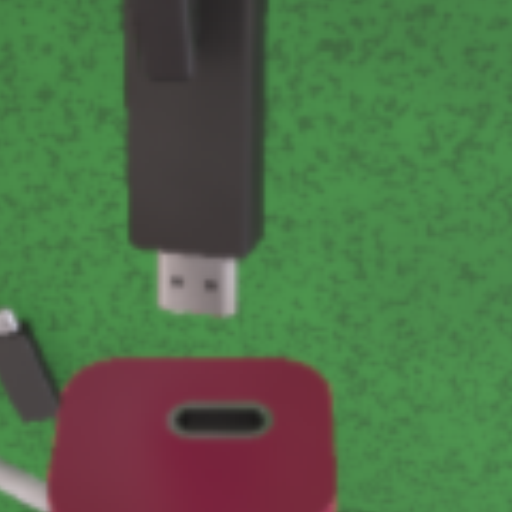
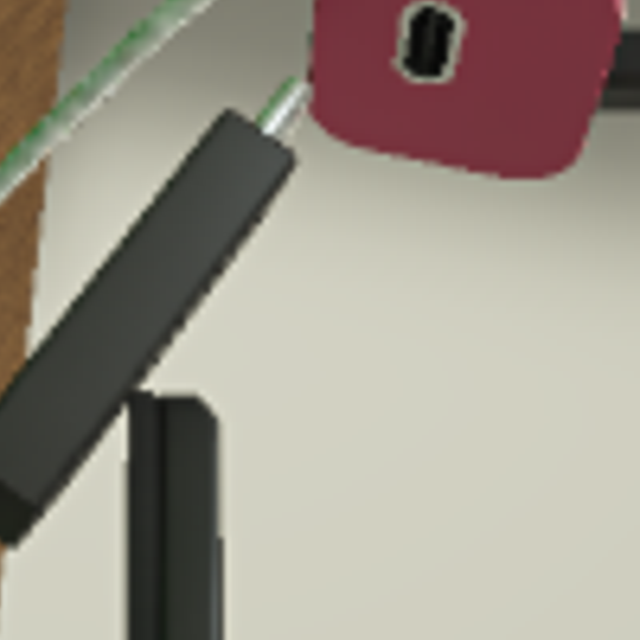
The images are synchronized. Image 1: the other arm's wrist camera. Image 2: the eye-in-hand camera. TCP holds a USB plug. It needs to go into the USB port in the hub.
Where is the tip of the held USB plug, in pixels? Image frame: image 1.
(197, 309)

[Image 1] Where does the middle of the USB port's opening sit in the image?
(220, 420)

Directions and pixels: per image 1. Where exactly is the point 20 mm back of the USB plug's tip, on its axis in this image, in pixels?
(196, 117)

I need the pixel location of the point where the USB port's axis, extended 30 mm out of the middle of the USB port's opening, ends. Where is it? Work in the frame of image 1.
(211, 173)

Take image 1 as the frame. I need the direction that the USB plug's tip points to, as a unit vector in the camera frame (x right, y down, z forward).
[-0.02, 0.92, 0.38]

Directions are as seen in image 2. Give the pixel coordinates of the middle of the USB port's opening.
(428, 43)

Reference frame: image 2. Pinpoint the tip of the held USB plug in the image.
(291, 103)

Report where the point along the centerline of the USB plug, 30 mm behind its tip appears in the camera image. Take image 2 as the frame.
(71, 394)

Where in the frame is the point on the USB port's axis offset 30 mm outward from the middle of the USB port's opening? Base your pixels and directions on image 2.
(358, 382)

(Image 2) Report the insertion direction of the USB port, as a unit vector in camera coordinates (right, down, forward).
[0.26, -0.78, 0.57]

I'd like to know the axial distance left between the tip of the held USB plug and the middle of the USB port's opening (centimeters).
0.64 cm

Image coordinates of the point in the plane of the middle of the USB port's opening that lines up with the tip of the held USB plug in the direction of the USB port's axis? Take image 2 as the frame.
(308, 39)

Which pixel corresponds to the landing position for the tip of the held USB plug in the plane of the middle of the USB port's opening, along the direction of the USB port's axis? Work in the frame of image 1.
(199, 354)

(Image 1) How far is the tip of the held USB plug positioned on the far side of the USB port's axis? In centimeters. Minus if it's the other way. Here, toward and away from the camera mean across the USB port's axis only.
0.96

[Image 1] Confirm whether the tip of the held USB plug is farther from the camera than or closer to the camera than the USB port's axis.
Farther

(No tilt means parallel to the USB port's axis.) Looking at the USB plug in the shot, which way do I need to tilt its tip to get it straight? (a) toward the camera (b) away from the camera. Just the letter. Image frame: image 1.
b

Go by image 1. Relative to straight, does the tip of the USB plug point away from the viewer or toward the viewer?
toward

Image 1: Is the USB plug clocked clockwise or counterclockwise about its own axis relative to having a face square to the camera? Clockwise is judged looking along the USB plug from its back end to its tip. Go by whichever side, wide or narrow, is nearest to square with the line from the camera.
Clockwise

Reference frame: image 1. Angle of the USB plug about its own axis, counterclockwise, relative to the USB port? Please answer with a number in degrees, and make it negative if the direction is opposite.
-14

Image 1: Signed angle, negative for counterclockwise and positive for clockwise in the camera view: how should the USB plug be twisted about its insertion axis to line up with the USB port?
-14°

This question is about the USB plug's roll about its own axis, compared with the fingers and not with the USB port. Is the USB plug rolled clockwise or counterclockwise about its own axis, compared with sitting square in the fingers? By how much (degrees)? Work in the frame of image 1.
Clockwise, 13°

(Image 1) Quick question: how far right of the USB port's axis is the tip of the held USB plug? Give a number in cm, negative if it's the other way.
-0.19

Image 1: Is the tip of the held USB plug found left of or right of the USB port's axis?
Left
